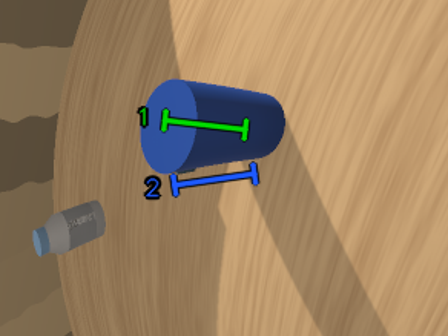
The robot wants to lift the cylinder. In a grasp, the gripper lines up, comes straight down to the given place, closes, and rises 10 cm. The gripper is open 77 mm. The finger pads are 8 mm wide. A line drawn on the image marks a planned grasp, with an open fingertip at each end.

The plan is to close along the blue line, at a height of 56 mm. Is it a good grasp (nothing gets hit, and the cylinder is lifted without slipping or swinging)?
No
